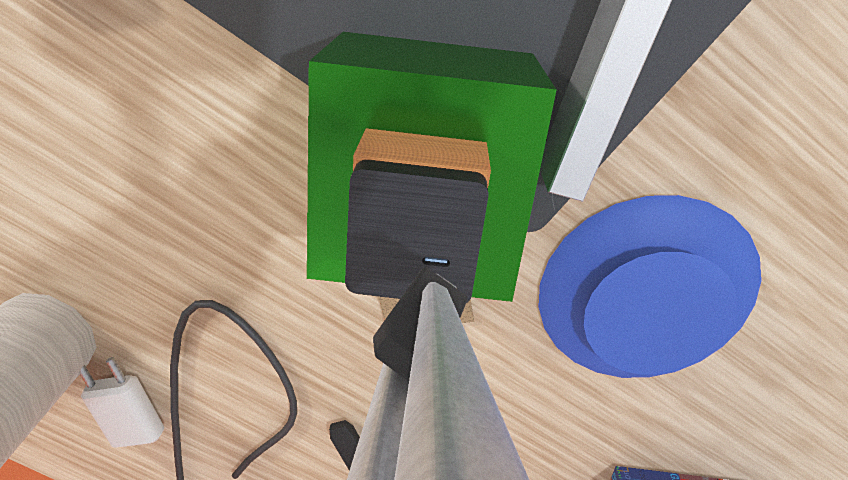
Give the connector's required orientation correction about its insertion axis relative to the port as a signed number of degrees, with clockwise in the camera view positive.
-26°

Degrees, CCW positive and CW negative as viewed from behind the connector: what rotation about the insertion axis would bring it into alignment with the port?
26°

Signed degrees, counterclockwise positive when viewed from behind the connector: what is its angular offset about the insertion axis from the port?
-26

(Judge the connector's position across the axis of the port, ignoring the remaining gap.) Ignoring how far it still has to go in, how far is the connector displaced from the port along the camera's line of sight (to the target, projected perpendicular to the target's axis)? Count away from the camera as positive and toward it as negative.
-3.7 mm

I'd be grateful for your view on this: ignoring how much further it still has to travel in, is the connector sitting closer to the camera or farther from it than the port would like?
closer

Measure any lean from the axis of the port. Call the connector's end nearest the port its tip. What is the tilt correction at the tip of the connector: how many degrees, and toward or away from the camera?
12° toward the camera

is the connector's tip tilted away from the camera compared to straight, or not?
yes

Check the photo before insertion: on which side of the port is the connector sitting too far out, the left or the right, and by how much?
The right, 2.6 mm

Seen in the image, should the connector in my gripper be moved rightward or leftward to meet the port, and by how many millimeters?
Leftward, 2.6 mm

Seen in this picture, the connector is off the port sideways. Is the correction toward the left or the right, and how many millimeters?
Toward the left, 2.6 mm

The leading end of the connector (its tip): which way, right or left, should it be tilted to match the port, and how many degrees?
Left, 10°

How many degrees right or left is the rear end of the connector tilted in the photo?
10° left.

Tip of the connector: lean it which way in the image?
Left
